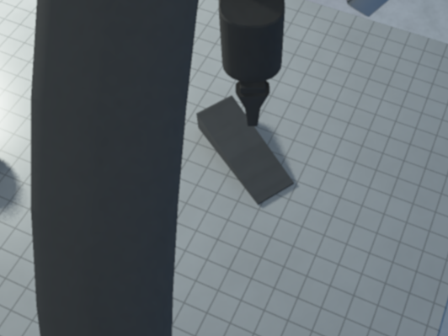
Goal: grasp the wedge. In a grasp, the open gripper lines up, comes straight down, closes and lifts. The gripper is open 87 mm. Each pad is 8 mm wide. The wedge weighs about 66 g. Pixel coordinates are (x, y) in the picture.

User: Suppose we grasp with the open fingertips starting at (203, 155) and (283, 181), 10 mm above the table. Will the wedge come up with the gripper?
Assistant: No.
